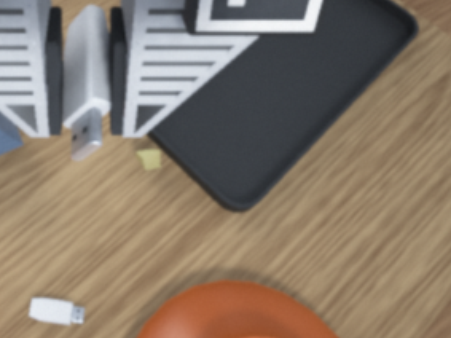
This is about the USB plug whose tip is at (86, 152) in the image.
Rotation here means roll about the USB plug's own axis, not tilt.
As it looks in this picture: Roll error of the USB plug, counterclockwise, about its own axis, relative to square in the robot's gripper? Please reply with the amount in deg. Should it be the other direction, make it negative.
-30
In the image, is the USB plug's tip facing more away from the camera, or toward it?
toward
